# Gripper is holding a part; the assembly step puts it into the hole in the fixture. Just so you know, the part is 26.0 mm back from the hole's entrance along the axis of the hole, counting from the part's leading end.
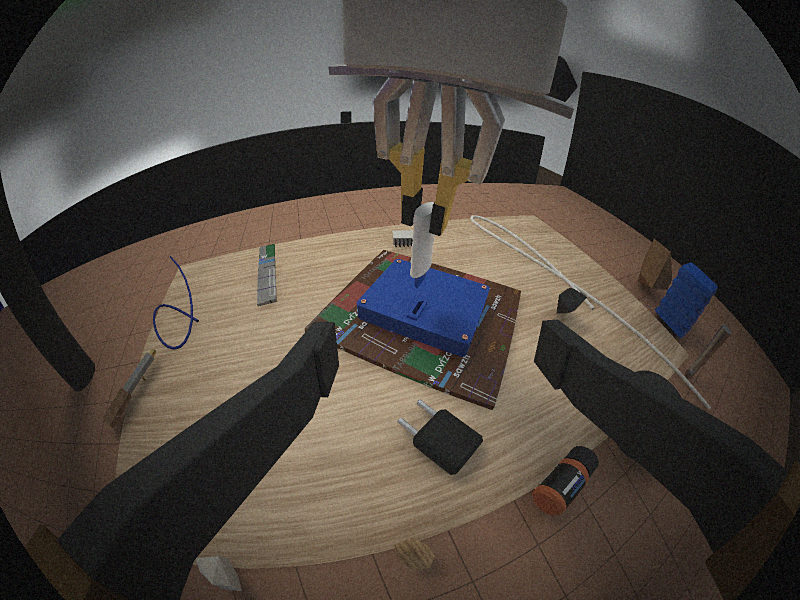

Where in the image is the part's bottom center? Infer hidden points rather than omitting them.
[419, 282]
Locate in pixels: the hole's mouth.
[417, 307]
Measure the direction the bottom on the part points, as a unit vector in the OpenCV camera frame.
[-0.03, 0.75, 0.66]
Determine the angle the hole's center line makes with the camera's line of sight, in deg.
48 degrees
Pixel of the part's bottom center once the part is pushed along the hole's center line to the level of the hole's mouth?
[417, 307]
